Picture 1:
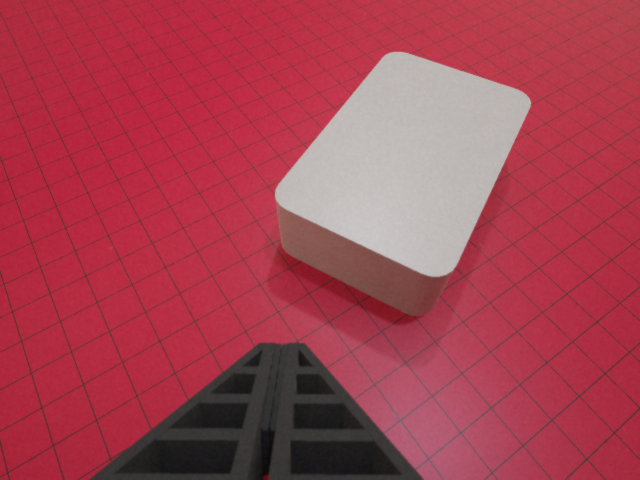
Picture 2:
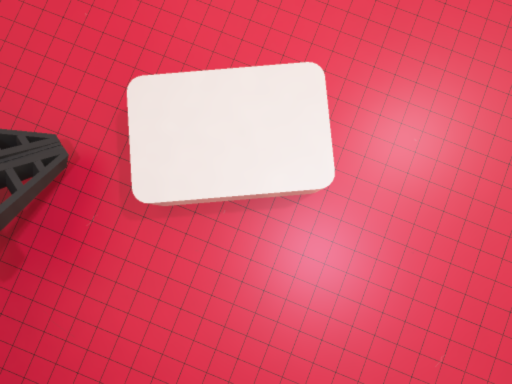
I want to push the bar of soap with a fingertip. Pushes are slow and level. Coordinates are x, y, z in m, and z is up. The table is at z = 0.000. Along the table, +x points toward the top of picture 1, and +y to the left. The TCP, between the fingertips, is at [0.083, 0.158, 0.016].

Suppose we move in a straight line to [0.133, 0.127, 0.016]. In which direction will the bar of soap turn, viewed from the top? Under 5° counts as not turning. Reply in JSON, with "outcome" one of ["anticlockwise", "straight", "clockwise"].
{"outcome": "straight"}

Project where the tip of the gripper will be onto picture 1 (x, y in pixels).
[379, 218]

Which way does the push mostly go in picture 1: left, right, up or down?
up

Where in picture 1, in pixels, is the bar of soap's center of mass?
[406, 169]

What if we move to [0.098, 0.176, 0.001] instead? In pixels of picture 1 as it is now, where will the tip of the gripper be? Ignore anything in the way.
[231, 330]

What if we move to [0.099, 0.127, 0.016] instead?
[390, 308]

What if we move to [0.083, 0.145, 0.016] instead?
[328, 362]

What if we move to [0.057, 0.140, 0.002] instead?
[346, 474]

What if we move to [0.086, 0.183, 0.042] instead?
[165, 312]
